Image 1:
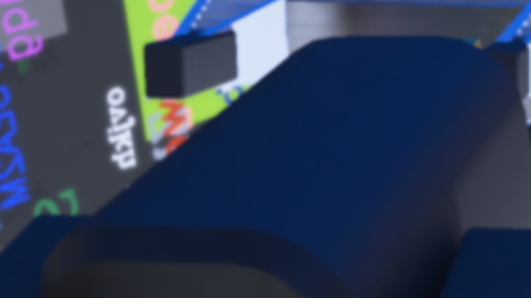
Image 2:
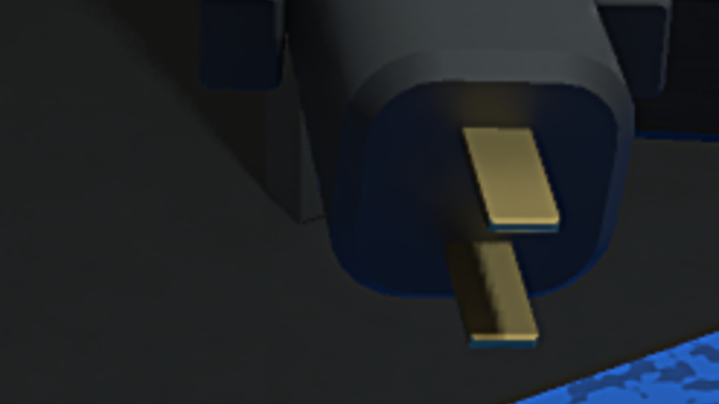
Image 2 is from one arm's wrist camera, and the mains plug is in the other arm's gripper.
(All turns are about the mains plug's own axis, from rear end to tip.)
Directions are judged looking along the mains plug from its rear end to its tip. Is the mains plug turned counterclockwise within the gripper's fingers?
yes

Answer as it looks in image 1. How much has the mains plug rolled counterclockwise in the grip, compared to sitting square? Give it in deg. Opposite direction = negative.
6
